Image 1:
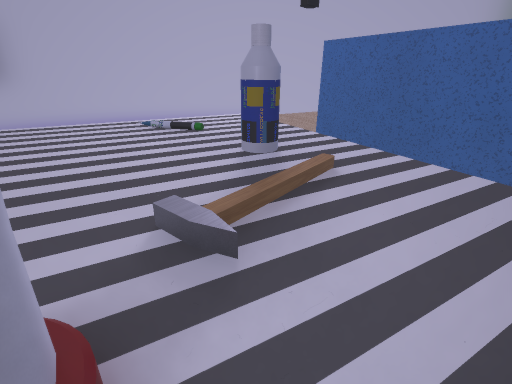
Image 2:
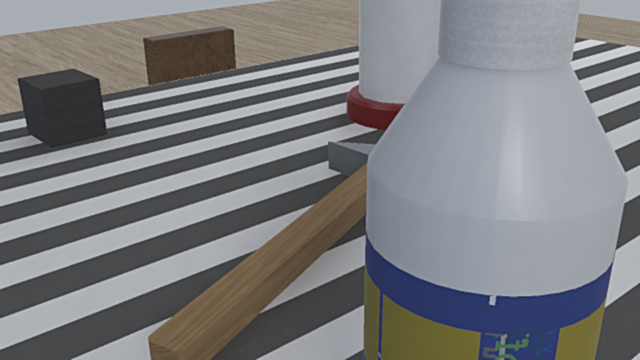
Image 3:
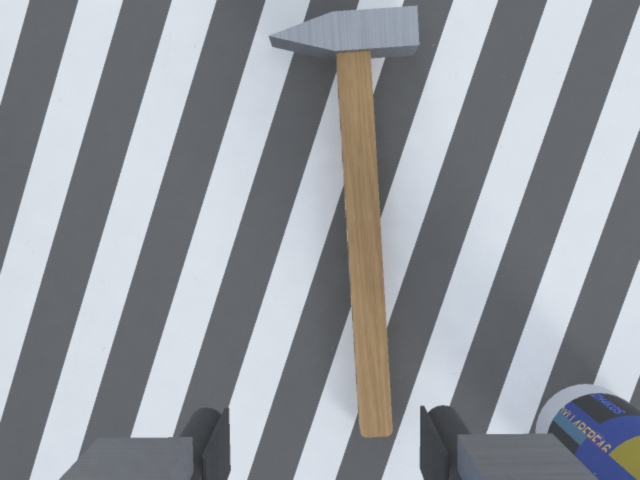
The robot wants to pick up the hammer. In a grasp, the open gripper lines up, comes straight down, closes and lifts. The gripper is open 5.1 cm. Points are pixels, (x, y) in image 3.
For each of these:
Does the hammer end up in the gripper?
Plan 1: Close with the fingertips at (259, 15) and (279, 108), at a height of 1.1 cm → Yes
